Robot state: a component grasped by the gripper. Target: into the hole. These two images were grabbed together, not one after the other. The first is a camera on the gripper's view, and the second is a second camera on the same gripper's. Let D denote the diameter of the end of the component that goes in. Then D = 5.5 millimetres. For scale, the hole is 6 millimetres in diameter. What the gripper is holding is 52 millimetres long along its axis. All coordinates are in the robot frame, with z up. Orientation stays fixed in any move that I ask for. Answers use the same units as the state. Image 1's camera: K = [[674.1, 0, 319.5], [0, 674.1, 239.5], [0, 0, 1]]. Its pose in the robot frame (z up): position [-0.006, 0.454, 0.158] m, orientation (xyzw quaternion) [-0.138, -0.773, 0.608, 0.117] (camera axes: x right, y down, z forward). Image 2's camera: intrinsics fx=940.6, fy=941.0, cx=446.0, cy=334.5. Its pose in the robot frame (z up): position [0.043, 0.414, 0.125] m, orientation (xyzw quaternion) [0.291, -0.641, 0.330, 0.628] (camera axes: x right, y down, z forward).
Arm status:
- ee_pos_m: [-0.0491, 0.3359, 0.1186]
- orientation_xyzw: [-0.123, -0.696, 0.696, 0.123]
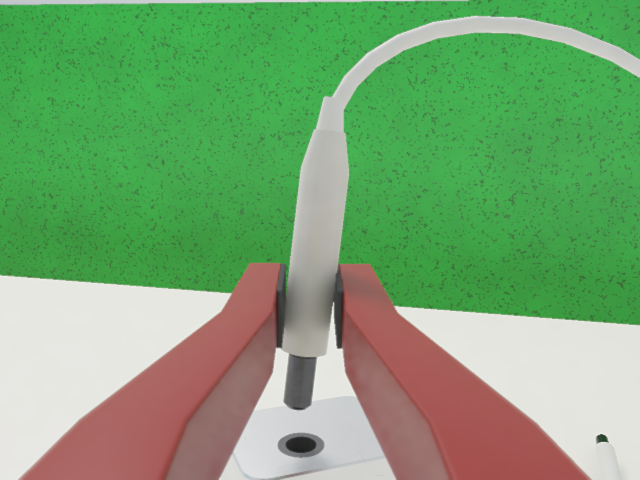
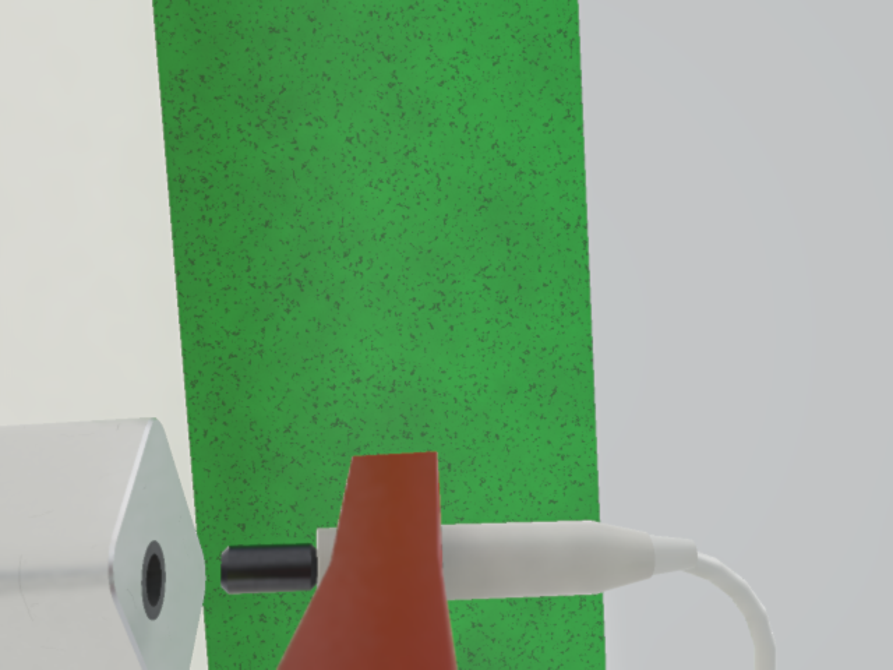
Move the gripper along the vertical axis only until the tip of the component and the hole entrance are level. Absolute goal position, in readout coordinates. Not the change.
[-0.0491, 0.3359, 0.1106]
